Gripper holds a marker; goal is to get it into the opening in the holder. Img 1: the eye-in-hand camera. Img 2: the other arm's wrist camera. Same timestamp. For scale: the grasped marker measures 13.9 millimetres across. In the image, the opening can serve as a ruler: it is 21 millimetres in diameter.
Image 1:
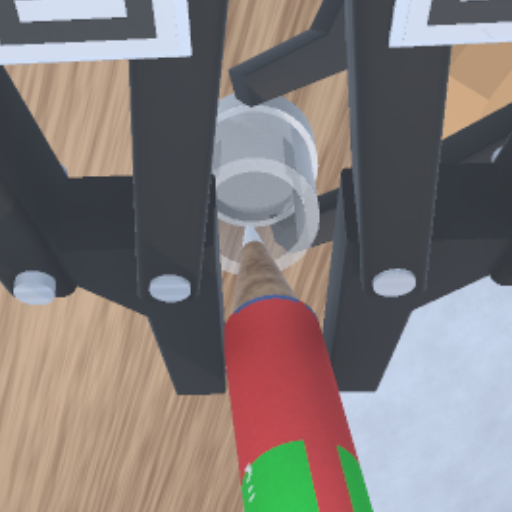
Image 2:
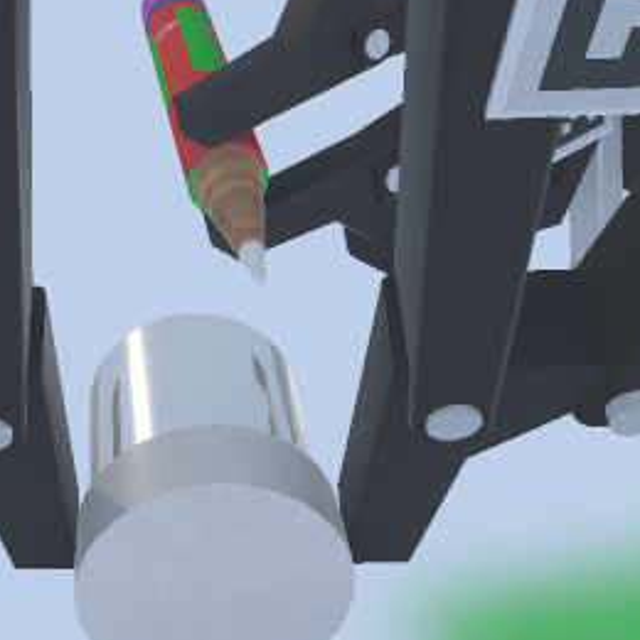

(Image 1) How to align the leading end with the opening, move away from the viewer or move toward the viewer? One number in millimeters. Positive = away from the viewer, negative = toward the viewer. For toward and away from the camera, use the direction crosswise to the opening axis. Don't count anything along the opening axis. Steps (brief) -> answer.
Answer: Image 1: leading end at (249, 228), opening at (253, 219)
Image 2: leading end at (260, 280), opening at (191, 403)
Let g be the gap along the axis, d the offset away from image 1's camera, and s the offset to the right in image 1
s ≈ -0.8 mm
In image 1 it looks 1.5 mm out along the axis: 0.43 g + 0.9 d = 1.5
In image 2 it looks 17.0 mm out along the axis: 0.55 g - 0.12 d + 0.82 s = 17.0
Solving: g = 29.4 mm, d = -12.4 mm
Answer: 12.4
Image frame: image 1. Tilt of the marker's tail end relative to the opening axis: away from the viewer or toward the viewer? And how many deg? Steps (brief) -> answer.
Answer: If it were straight, the marker would be seen about 26° from end-on
It's seen about 29° from end-on
Its tail end leans 29 - 26 = 3° away from the viewer, so its leading end points toward the viewer
Answer: Away, 3°
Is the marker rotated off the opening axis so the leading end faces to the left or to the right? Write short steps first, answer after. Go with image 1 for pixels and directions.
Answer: Leading end at (249, 228)
50 mm back along its center line: (288, 420)
If it were straight, that would be at (251, 408)
The difference has a component of 37.7 px to the right
At about 8.06 px/mm, that's 37.7 / 8.06 = 4.7 mm
Its tail end leans asin(4.7 / 50) = 5° that way, so its leading end points to the left
Answer: Left
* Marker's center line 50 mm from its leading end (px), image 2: (212, 132)
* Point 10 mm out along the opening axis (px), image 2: (186, 363)
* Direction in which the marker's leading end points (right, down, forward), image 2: [0.08, 0.69, -0.72]
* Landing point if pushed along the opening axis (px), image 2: (285, 384)
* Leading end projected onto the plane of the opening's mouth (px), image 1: (248, 162)
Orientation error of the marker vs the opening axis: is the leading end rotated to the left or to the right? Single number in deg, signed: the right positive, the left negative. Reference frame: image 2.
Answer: 3
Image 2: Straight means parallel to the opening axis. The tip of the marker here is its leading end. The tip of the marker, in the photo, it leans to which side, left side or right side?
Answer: right
